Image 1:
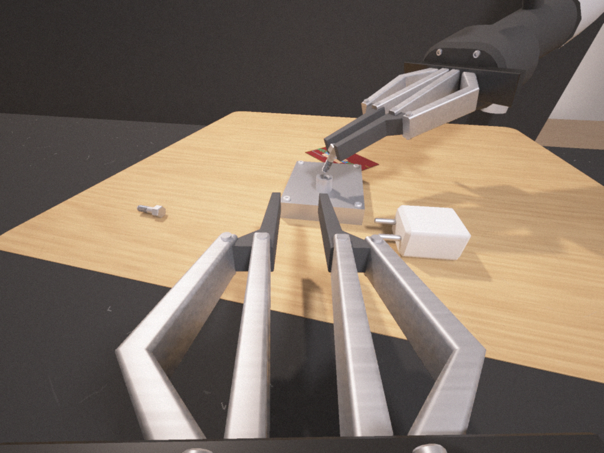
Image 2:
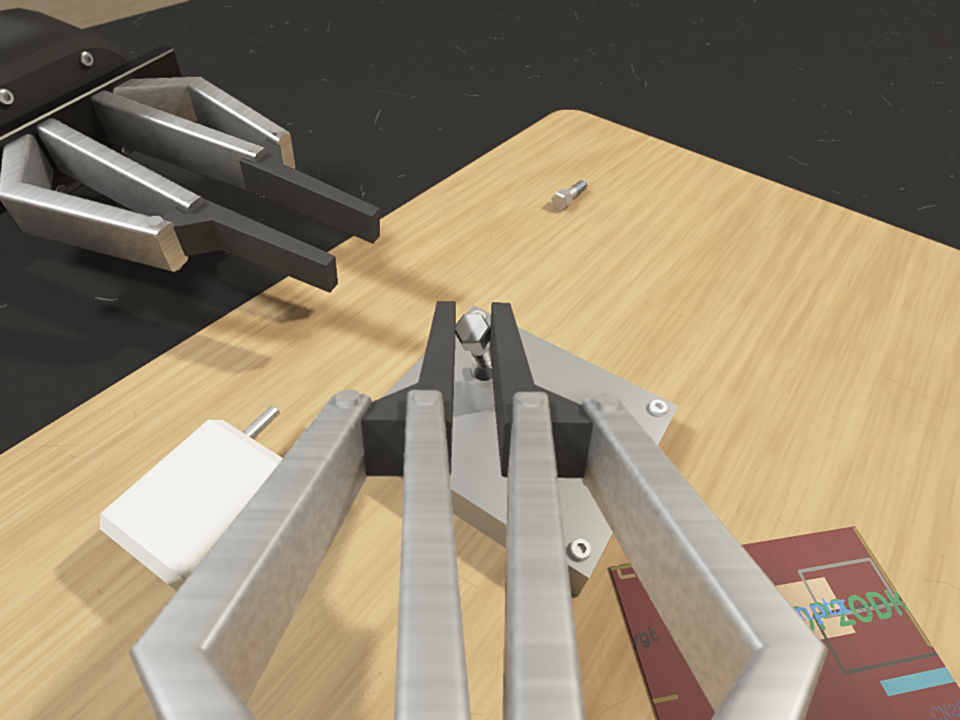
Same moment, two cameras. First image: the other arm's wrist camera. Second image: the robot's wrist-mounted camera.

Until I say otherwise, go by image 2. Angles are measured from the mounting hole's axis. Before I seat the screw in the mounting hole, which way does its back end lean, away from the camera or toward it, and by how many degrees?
Toward the camera, by 18 degrees.
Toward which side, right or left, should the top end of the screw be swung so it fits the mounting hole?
right
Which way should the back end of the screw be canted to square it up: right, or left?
It should be canted right.
